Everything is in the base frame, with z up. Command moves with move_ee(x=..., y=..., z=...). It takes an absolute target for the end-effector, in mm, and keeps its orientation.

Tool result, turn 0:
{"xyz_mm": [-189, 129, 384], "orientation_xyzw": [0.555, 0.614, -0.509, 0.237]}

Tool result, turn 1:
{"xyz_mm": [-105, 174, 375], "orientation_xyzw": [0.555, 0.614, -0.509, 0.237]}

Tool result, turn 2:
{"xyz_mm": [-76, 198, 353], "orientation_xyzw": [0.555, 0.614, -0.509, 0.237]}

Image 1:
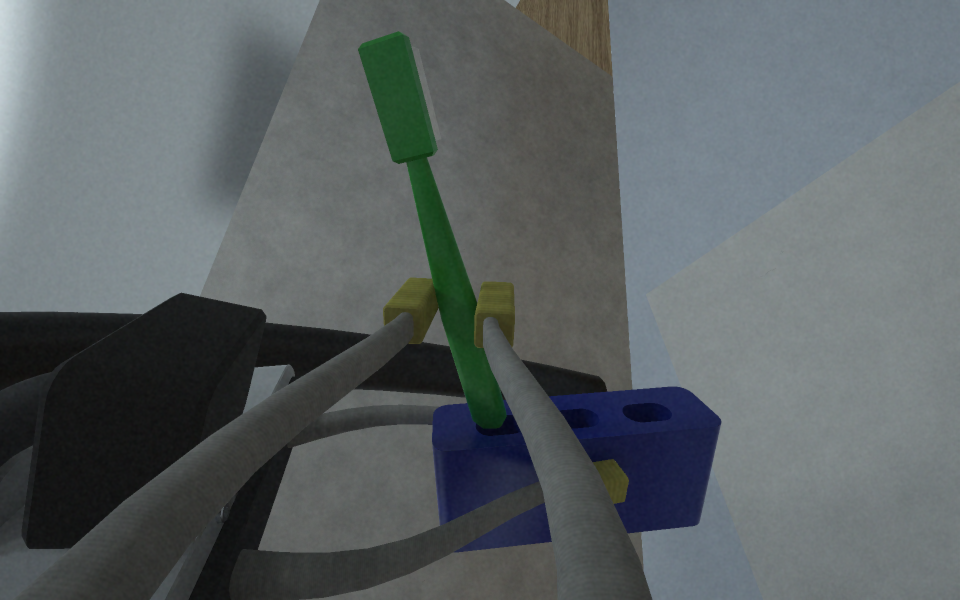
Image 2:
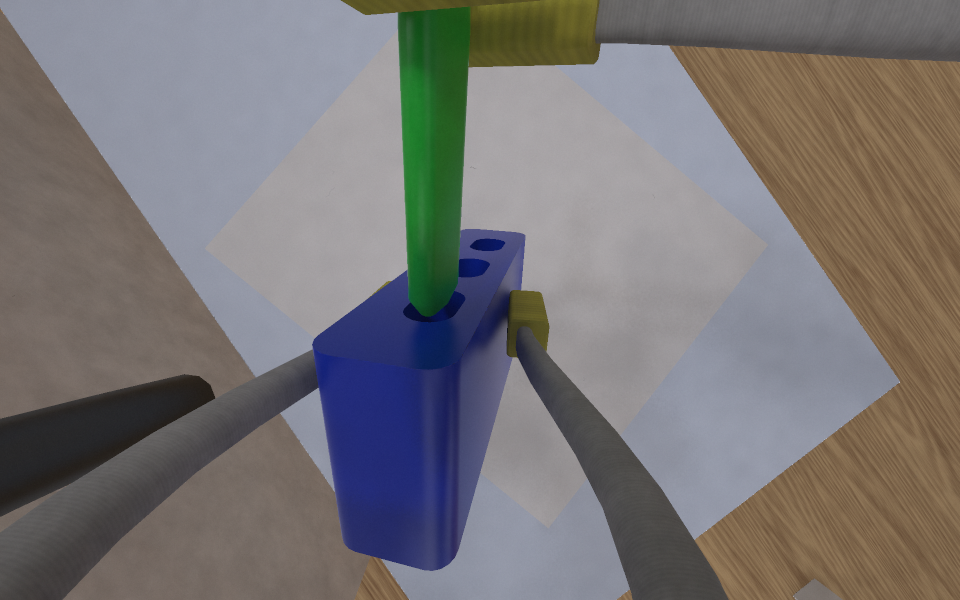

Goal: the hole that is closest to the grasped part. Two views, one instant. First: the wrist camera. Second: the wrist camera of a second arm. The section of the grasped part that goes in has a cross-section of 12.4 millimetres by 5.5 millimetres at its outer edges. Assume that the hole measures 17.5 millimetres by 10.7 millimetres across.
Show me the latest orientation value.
[0.555, 0.614, -0.509, 0.237]
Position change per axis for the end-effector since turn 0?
[113, 69, -31]
